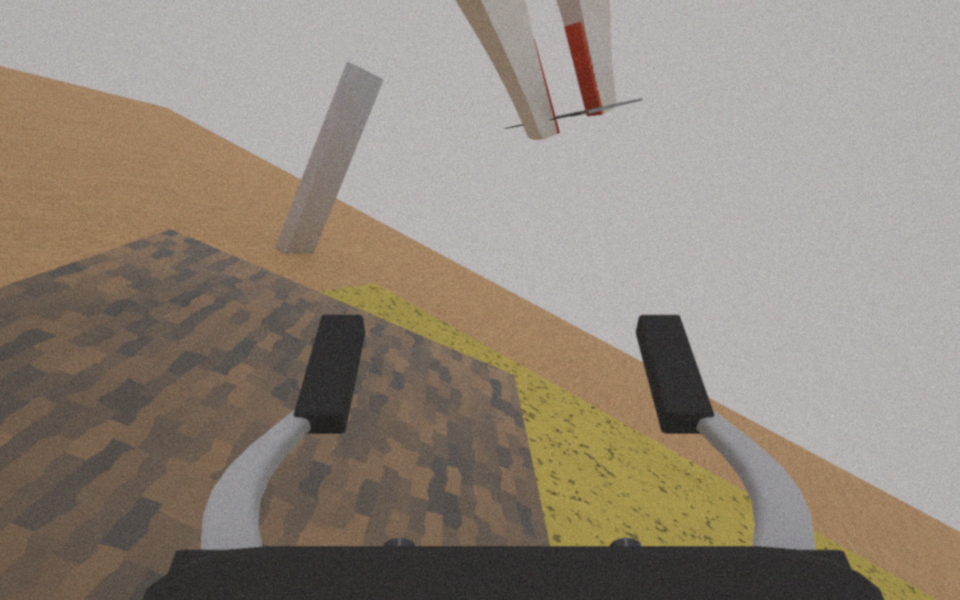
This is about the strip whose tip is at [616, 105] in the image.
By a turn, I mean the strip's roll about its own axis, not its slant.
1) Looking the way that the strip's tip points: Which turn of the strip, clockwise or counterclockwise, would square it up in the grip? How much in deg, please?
clockwise, 8°
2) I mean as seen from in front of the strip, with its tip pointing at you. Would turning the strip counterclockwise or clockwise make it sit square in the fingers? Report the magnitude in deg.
counterclockwise, 8°
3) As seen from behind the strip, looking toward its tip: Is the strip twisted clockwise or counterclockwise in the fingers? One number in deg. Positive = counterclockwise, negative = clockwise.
8
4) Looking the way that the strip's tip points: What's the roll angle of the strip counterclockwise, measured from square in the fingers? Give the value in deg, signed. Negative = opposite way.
8
